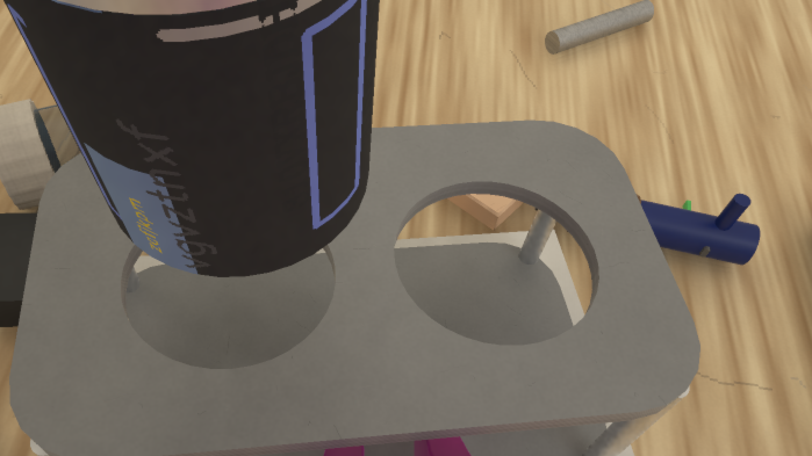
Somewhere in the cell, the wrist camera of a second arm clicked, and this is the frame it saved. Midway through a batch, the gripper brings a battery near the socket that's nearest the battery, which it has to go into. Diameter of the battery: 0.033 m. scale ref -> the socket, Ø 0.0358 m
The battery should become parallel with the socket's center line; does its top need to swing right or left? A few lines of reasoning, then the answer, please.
Tip at [238, 168]
20 mm back along its center line: [210, 31]
If it were straight, that would be at [217, 22]
The difference has a component of 8.3 px left
At about 10.13 px/mm, that's 8.3 / 10.13 = 0.8 mm
Its top leans asin(0.8 / 20) = 2° that way, so its tip points right
Answer: Right
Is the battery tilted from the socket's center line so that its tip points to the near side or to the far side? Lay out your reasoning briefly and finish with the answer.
If it were straight, the battery would be seen about 46° from end-on
It's seen about 42° from end-on
Its top leans 46 - 42 = 4° to the near side, so its tip points to the far side
Answer: Far side
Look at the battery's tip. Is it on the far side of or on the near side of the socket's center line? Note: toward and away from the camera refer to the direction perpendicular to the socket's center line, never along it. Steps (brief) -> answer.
Tip at [238, 168], socket at [229, 275]
Gap along the axis ≈ 28.9 mm
Pushed straight in, it lands at [257, 296]
Its miss has a component of 25.2 px to the near side
Scale that way ≈ 4.89 px/mm
Offset = 25.2 / 4.89 = 5.2 mm
Answer: Near side
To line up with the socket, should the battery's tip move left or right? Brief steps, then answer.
Tip at [238, 168], socket at [229, 275]
Gap along the axis ≈ 28.9 mm
Pushed straight in, it lands at [257, 296]
Its miss has a component of 24.0 px right
Scale that way ≈ 6.06 px/mm
Offset = 24.0 / 6.06 = 4.0 mm
Answer: Left
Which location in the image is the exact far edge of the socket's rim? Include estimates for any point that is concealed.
[216, 196]
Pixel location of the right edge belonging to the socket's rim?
[333, 258]
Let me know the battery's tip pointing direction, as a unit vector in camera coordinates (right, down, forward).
[-0.01, 0.45, 0.89]
